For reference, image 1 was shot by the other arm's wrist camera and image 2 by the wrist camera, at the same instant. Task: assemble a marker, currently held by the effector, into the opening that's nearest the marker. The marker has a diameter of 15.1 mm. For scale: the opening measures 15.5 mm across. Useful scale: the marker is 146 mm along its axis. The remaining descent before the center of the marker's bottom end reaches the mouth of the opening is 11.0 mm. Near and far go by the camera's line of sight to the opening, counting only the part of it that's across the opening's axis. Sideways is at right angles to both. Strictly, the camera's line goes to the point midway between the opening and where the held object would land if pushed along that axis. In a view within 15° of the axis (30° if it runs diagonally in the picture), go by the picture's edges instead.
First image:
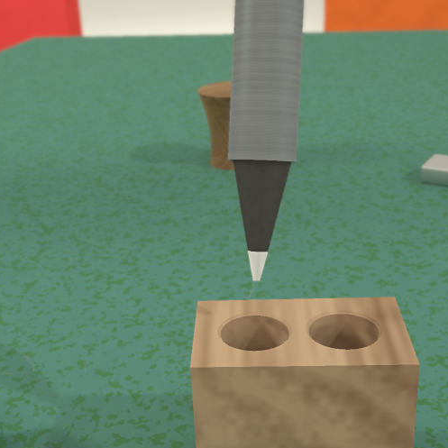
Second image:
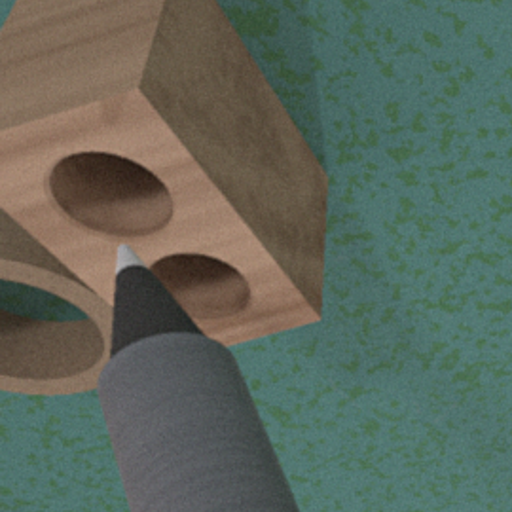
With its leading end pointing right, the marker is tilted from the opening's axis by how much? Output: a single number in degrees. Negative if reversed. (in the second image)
-17
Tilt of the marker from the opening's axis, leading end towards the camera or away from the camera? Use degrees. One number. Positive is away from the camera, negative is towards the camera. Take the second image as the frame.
13
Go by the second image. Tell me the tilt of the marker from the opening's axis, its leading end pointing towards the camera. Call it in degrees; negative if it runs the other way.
-13
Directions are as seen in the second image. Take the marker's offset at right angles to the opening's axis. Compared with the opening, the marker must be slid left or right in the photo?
Left
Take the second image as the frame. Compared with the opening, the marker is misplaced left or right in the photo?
Right
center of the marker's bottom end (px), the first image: x=256, y=280
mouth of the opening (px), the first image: x=254, y=330
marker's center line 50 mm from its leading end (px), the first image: x=266, y=54
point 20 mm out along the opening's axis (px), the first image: x=252, y=251
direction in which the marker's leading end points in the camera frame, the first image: [-0.04, 1.00, 0.08]
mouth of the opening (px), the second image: x=112, y=199
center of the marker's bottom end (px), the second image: x=124, y=248
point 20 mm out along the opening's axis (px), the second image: x=83, y=299
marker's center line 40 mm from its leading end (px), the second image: x=199, y=462
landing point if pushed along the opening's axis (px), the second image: x=138, y=196
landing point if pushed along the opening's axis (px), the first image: x=257, y=322
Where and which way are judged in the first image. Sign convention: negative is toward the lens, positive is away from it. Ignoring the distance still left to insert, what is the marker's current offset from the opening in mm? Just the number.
3.4
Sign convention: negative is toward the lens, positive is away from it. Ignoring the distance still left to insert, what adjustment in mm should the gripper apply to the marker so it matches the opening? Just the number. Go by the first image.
-3.4
